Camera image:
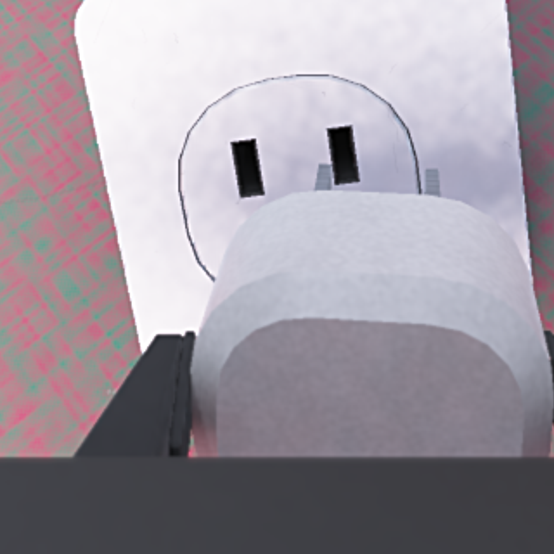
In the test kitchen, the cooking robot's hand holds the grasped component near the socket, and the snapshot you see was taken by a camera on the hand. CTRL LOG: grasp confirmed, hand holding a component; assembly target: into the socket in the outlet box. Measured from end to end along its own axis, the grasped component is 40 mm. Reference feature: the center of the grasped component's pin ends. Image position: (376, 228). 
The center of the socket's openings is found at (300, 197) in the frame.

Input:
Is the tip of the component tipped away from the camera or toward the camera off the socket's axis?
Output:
away
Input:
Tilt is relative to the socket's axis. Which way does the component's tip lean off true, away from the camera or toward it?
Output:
Away
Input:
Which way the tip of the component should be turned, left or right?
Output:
It should be turned to the left.
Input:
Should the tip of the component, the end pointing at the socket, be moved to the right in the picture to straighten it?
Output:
No
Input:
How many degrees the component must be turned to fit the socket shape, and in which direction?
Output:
9° counterclockwise
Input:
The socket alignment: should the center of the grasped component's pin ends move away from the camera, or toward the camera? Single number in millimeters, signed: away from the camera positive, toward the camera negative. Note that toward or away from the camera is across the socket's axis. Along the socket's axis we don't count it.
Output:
0
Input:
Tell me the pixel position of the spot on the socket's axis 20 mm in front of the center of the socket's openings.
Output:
(305, 273)
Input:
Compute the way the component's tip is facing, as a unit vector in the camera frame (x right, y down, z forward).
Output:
[0.11, -0.25, 0.96]
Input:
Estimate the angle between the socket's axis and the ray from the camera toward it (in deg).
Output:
26
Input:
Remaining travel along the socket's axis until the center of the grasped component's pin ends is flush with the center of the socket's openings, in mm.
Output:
12 mm
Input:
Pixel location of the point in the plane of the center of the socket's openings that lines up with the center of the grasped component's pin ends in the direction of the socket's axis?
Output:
(368, 186)
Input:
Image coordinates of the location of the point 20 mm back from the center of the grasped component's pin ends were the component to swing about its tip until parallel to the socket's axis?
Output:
(394, 317)
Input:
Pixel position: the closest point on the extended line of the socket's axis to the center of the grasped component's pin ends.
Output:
(303, 240)
